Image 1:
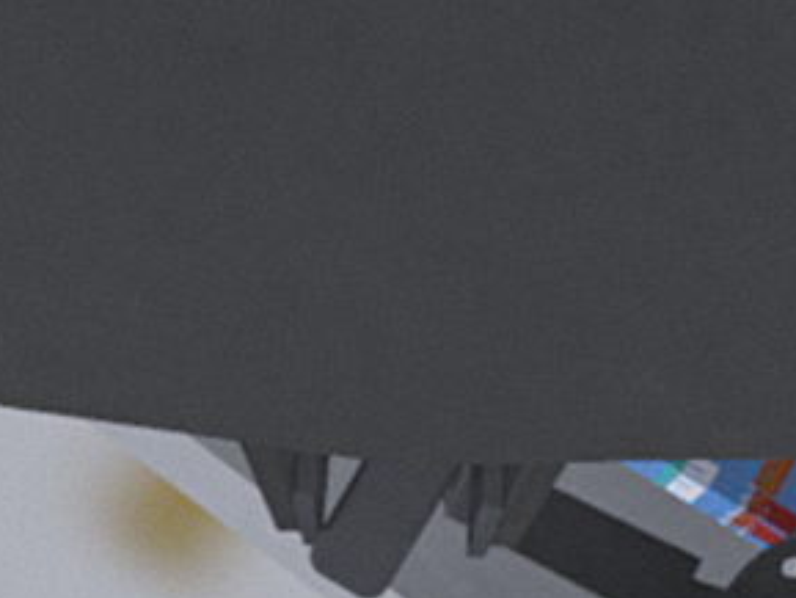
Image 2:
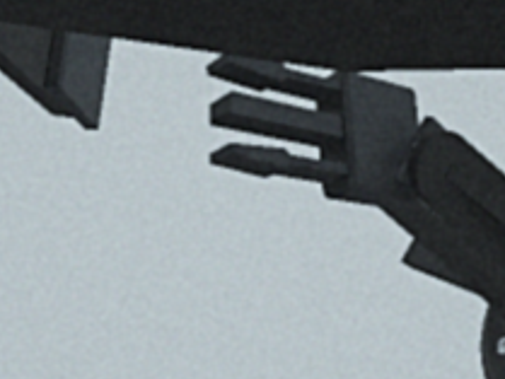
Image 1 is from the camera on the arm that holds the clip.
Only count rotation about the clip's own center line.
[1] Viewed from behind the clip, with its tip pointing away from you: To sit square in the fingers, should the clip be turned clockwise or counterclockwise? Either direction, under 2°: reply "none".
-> Counterclockwise

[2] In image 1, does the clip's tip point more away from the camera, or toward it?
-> Away
